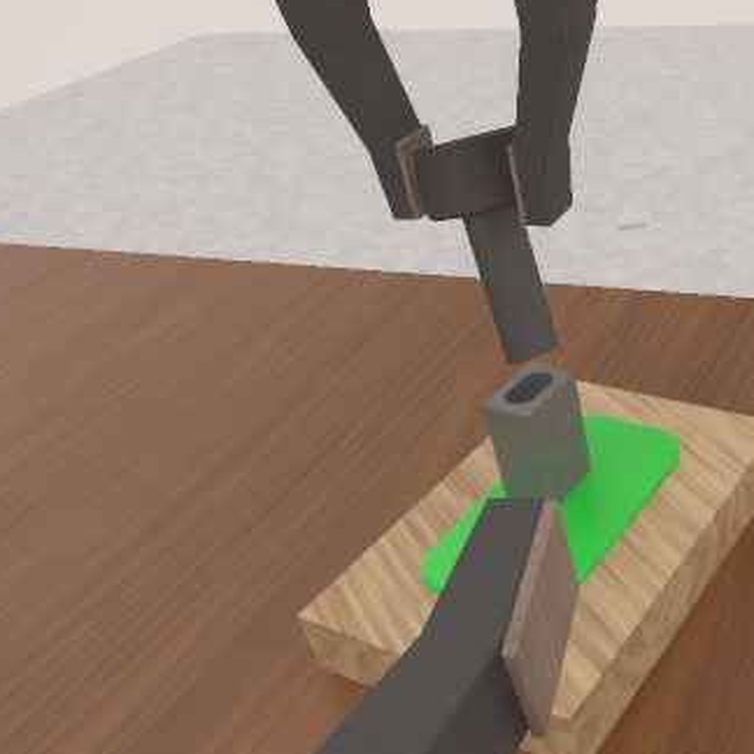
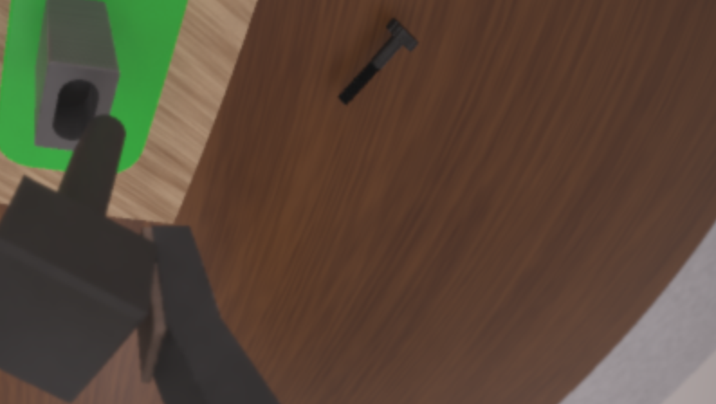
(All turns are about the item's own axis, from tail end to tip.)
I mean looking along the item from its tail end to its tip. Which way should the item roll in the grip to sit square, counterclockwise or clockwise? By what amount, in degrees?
counterclockwise, 24.5°
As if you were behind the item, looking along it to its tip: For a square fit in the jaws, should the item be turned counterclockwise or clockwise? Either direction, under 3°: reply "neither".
counterclockwise
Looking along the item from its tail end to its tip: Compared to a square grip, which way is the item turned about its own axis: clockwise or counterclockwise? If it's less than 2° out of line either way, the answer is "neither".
clockwise
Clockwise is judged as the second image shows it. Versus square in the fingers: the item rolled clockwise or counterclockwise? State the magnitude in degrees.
clockwise, 24.5°
